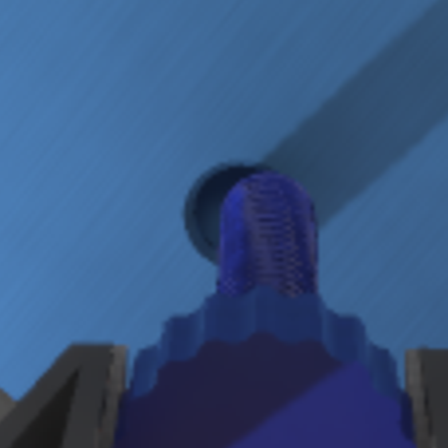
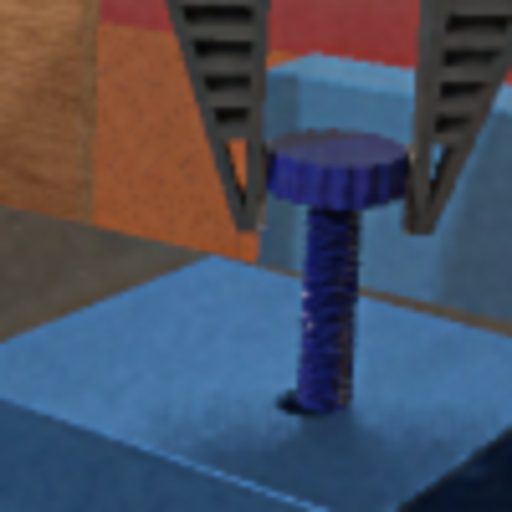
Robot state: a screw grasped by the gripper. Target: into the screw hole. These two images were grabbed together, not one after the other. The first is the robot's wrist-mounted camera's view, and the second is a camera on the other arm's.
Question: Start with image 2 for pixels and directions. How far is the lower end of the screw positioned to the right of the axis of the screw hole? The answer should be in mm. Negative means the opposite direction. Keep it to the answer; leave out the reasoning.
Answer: 2.8
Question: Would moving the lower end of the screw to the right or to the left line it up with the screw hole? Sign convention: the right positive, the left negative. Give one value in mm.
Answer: -2.8
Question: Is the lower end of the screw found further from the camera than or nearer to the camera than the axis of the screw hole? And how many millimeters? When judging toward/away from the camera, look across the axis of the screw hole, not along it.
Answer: 0.5 mm further
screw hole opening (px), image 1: (241, 216)
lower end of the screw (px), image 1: (269, 214)
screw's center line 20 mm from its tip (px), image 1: (267, 310)
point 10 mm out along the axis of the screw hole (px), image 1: (239, 260)
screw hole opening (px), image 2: (308, 402)
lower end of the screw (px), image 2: (324, 401)
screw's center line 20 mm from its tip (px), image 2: (330, 292)
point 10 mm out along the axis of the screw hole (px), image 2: (310, 348)
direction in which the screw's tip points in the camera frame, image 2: [-0.05, 0.98, 0.21]
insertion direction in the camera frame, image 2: [-0.05, 0.98, 0.21]
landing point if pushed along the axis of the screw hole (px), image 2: (324, 401)
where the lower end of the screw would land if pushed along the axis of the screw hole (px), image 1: (269, 214)
